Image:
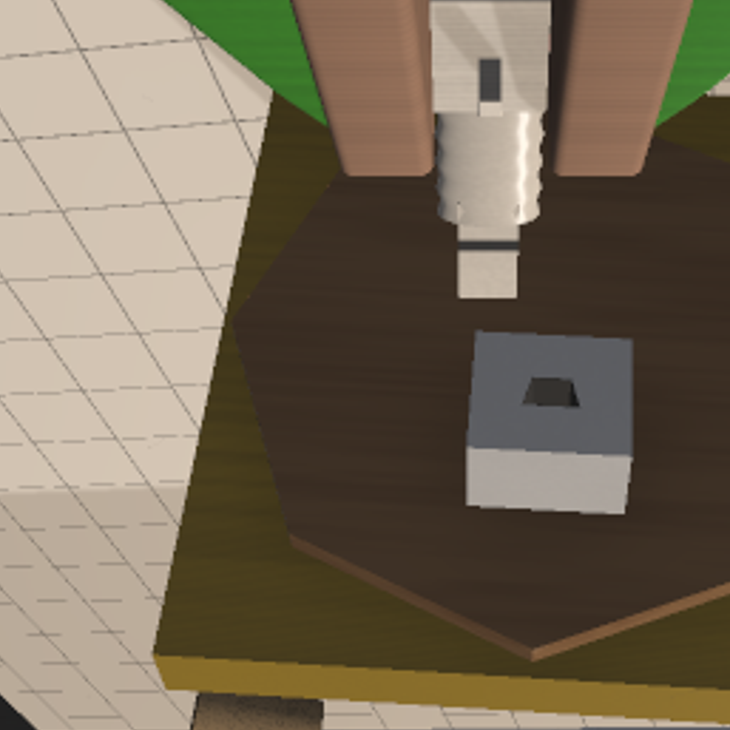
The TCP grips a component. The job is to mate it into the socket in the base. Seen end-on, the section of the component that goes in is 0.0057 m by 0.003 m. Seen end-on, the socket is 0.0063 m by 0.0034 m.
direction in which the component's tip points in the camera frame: [-0.01, 0.68, 0.73]

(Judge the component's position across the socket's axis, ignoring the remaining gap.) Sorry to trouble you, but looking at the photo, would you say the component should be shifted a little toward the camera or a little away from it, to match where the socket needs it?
away

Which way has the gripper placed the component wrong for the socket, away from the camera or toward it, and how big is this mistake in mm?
Toward the camera, 2 mm.
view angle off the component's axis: 35 deg
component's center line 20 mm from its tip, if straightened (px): [487, 157]
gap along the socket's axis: 23 mm

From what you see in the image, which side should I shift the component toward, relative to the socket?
The right

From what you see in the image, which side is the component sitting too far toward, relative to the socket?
The left
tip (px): [487, 286]
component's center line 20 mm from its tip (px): [489, 157]
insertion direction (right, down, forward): [0.00, 0.68, 0.73]
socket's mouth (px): [551, 392]
